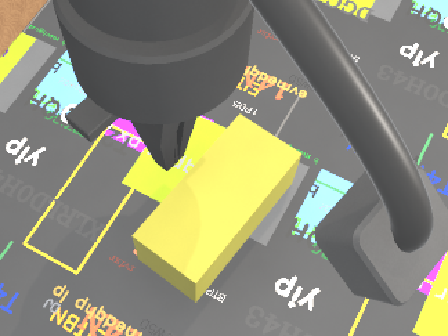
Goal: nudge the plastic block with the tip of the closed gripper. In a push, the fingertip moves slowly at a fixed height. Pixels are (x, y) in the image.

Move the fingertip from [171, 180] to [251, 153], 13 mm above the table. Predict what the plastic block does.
It slides, and turns clockwise by about 20° (seen from above).
